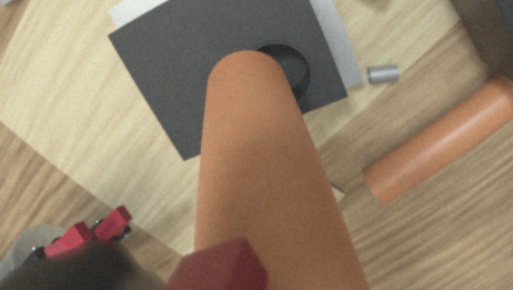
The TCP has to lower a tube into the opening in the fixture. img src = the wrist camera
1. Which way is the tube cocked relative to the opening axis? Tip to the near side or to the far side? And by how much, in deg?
1 degree to the near side
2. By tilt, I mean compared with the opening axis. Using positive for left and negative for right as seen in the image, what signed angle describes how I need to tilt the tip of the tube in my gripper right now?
-7°
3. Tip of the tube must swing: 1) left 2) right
2
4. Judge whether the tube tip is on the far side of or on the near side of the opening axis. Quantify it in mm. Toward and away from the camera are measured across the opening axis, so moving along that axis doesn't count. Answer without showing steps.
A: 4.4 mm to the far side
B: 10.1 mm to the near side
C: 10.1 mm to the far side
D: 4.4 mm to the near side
D
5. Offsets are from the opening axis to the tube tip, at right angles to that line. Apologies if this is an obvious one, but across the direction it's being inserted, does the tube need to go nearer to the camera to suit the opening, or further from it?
further
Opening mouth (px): (276, 76)
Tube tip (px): (247, 88)
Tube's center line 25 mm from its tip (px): (251, 116)
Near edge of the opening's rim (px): (279, 43)
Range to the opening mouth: 17.9 cm
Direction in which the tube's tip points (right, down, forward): [-0.08, -0.51, 0.86]
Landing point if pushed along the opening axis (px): (251, 65)
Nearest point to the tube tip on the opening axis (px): (276, 101)
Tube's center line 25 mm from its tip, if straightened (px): (242, 115)
